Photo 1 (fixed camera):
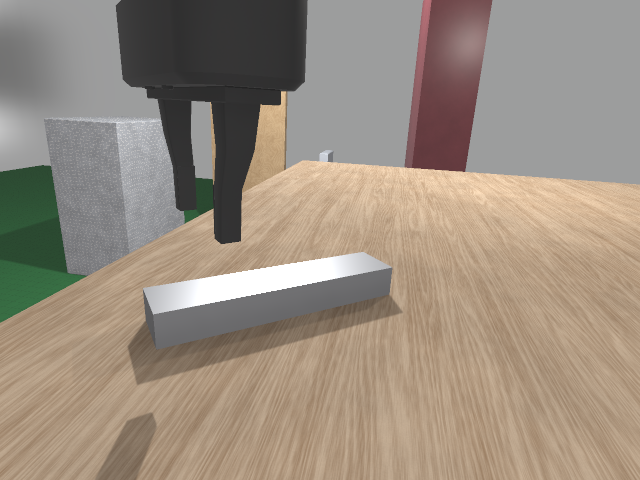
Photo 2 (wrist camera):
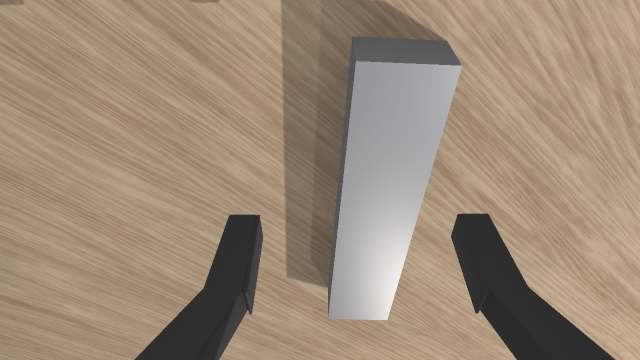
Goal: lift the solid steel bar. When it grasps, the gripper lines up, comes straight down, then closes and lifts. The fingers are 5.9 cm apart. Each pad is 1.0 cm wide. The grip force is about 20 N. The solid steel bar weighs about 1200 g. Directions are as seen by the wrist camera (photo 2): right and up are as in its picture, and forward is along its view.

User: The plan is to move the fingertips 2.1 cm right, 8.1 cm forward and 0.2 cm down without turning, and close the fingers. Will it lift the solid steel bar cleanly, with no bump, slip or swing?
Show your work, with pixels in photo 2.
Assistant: Open fingertips: (325, 211) and (441, 211)
Their height above the table: 1.3 cm
Way in: clear.
The fingers overlap it by 1.0 cm from their tips.
Width at the pads: 3.8 cm
Once gripped, the pads press on it head-on.
Weight: about 1200 g
Center of mass: (373, 211), 0.2 cm horizontally from the middle of where it's gripped
The pads can hold that.
Answer: Yes

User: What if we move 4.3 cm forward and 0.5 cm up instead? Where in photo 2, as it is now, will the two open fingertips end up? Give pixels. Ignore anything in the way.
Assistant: (276, 202) and (419, 201)

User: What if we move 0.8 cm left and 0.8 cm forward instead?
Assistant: (241, 223) and (422, 222)
